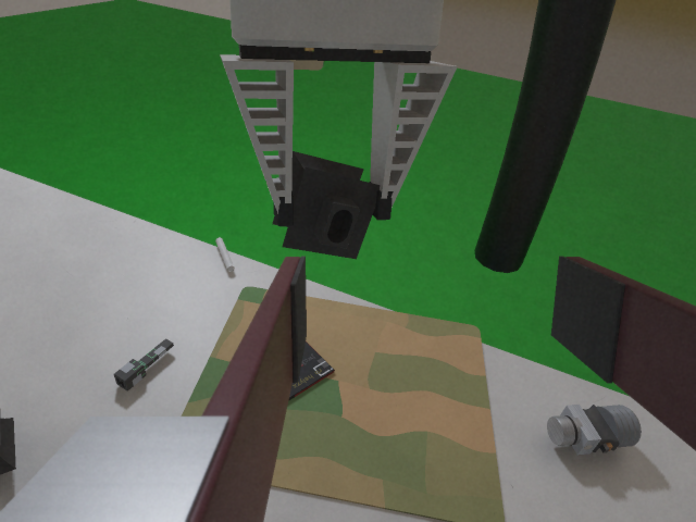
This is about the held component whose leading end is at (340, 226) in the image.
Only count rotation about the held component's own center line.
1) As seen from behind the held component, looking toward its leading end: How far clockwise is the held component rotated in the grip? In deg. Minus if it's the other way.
-16.0
